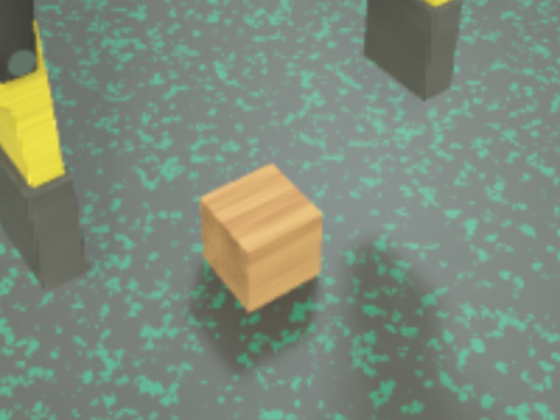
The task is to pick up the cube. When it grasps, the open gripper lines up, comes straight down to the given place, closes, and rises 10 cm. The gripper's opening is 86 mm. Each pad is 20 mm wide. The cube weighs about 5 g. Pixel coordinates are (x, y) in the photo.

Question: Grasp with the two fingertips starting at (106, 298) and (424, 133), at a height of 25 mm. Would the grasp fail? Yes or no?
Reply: Yes
